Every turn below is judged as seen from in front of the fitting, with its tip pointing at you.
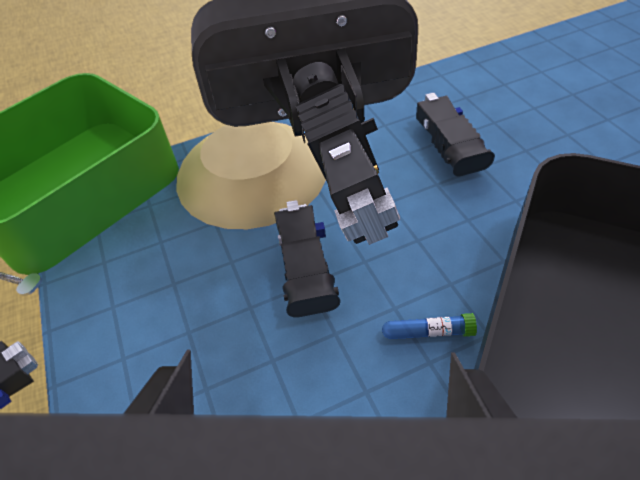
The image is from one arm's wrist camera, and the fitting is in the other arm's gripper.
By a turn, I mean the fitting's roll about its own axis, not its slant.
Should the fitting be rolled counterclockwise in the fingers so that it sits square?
no
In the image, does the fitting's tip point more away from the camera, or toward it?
toward
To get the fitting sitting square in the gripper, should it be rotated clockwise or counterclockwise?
clockwise
